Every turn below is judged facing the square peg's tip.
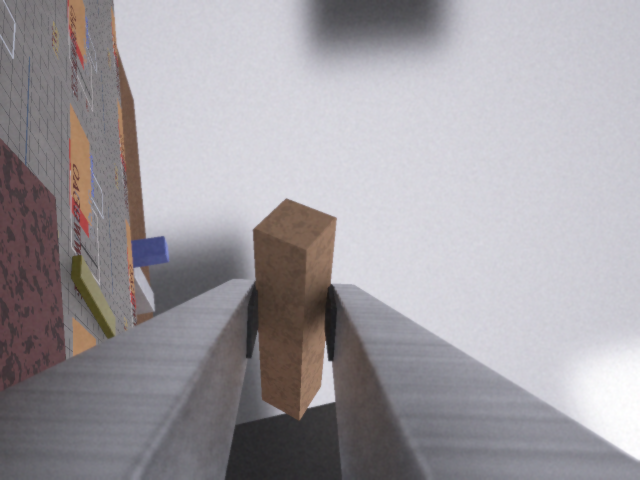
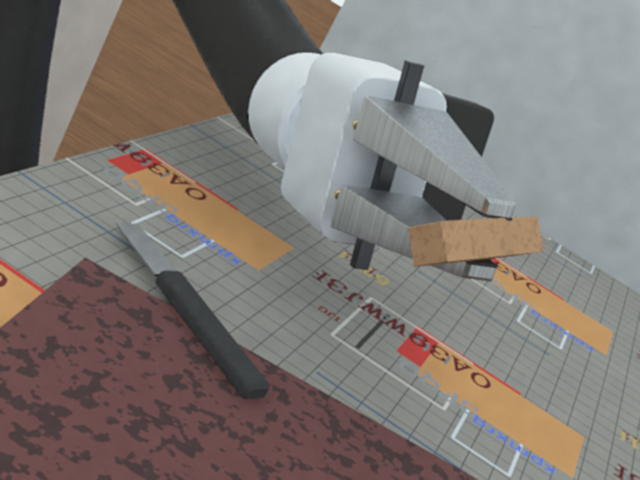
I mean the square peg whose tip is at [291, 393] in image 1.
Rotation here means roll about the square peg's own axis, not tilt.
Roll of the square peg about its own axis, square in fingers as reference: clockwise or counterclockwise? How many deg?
counterclockwise, 29.4°
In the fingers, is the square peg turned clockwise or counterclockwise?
counterclockwise
